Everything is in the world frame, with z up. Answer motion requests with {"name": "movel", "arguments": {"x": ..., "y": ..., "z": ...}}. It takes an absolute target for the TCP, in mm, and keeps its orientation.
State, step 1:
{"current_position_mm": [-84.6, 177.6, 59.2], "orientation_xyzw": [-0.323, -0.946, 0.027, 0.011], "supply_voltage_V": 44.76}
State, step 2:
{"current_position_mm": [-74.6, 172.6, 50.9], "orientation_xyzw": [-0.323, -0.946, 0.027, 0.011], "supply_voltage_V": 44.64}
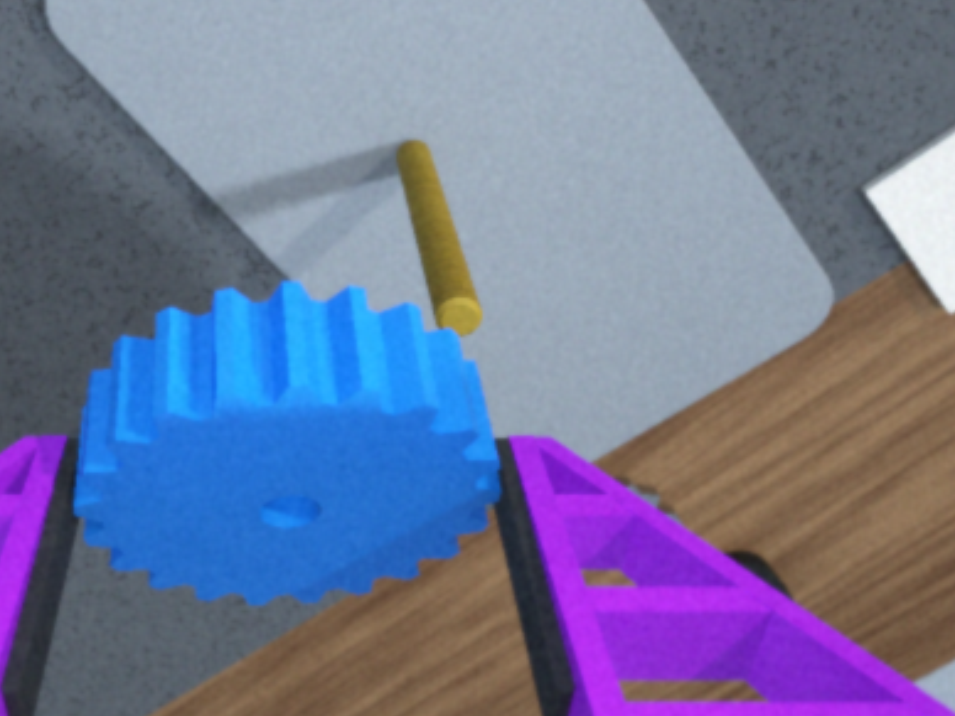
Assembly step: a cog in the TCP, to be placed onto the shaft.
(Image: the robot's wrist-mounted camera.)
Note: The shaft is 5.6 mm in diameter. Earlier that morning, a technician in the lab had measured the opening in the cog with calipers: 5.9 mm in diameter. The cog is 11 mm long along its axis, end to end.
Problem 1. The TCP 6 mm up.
{"name": "movel", "arguments": {"x": -74.6, "y": 172.6, "z": 56.9}}
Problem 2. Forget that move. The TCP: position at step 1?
[-84.6, 177.6, 59.2]
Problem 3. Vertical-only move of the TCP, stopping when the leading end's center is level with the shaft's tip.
{"name": "movel", "arguments": {"x": -74.6, "y": 172.6, "z": 33.1}}
